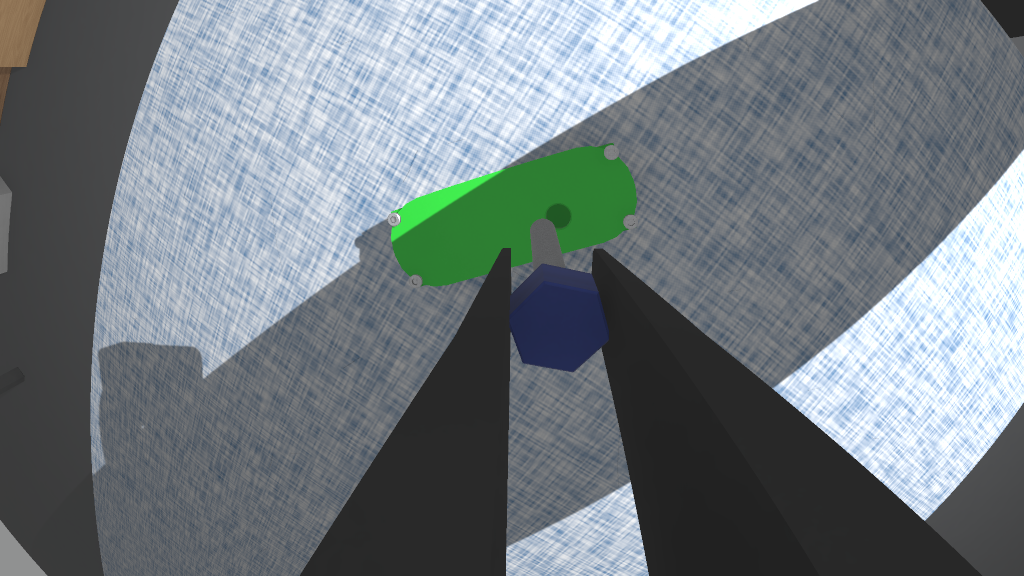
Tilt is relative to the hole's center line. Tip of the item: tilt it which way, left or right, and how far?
8° to the right
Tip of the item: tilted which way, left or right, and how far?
8° to the left
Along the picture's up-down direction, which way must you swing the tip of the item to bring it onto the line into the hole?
Downward
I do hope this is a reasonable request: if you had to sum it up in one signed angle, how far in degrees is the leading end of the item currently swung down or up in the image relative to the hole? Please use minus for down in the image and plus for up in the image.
+6°
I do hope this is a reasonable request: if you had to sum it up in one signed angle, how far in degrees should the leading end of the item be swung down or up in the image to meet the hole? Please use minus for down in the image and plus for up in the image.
-6°
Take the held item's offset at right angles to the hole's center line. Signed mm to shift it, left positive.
-3.2 mm
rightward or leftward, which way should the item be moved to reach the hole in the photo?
rightward
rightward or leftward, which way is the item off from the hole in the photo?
leftward
